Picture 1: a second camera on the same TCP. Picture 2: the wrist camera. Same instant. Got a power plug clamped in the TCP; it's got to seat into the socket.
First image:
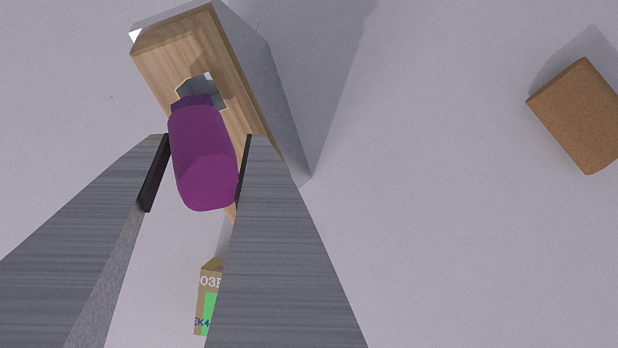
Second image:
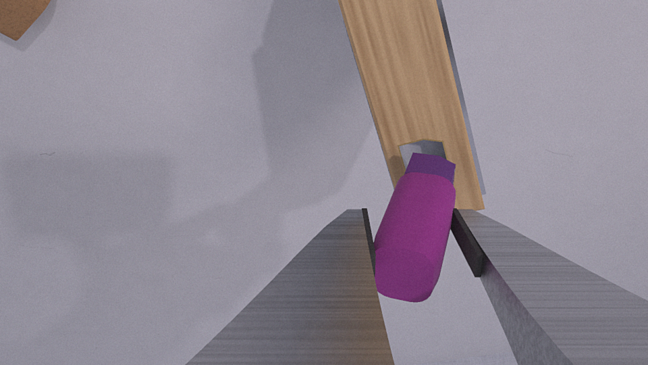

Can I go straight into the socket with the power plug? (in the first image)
No. Tilt the power plug's back end 9° left and 11° away from the camera, pivoting on its tip. Roll it 18° counterclockwise, as seen from its back end. Move the power plug 1.4 mm right and 1.1 mm toward the camera. Then slide it straight in.
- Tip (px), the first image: (192, 116)
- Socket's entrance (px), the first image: (200, 96)
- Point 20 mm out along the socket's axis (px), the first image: (195, 128)
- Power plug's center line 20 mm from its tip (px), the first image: (199, 141)
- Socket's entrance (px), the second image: (425, 162)
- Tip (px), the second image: (432, 175)
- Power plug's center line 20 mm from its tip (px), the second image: (420, 213)
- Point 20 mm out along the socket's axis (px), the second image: (428, 189)
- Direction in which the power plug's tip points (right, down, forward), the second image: [0.32, -0.52, 0.79]
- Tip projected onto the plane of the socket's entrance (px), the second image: (430, 160)
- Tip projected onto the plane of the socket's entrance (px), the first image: (195, 98)
